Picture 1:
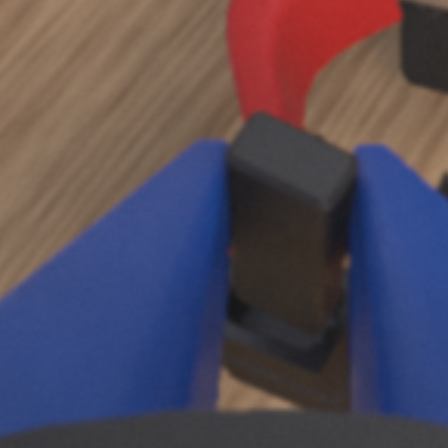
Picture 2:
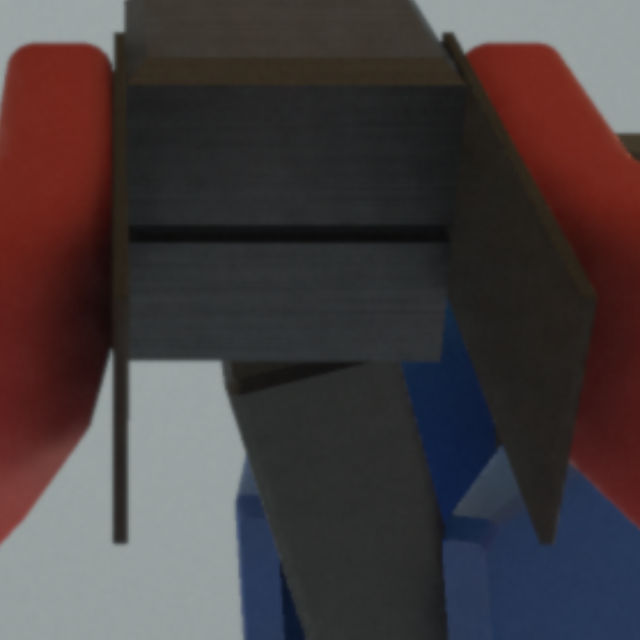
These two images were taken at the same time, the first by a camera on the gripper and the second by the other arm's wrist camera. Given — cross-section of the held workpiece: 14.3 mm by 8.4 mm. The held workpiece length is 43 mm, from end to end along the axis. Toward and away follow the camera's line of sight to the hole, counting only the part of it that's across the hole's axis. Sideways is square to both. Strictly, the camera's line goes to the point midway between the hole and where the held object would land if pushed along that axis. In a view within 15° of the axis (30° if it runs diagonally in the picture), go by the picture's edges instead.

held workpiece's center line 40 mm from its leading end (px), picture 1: [291, 168]
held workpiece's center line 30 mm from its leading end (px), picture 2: [385, 617]
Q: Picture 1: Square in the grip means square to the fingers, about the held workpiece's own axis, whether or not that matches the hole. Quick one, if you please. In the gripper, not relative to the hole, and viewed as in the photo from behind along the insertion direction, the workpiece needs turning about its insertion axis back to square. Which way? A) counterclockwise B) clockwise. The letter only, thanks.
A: A
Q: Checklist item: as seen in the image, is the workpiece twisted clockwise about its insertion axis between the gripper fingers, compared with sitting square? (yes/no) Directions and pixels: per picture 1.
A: Yes
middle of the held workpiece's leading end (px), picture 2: [302, 339]
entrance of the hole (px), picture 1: [280, 300]
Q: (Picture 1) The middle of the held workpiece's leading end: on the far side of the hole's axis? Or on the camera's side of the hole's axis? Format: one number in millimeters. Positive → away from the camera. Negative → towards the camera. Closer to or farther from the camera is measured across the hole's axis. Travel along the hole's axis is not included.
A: -3
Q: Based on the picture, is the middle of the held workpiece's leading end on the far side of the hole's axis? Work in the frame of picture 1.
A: no
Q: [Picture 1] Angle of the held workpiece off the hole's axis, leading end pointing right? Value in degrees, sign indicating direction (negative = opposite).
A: -10.6
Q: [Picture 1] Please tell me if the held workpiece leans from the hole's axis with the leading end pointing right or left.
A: left
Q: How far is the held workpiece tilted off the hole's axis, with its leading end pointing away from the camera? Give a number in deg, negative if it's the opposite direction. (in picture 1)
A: 13.2
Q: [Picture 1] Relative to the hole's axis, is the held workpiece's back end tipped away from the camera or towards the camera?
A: towards
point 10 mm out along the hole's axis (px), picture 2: [265, 401]
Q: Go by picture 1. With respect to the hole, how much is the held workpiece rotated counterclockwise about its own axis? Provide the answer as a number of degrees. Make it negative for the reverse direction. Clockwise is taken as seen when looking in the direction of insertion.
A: -0.3
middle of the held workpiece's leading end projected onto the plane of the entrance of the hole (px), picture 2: [305, 293]
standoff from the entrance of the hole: 4 mm
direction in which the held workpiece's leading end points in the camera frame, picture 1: [-0.03, 0.60, 0.80]
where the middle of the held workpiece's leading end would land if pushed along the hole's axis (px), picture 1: [294, 310]
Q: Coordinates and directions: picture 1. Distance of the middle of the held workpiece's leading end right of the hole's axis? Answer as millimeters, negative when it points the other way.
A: 1
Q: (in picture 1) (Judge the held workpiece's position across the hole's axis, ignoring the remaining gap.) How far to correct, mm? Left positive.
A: 1 mm
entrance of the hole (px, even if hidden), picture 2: [270, 297]
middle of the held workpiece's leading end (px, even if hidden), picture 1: [287, 296]
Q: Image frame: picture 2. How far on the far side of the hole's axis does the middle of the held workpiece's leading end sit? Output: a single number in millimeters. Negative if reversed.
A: 1
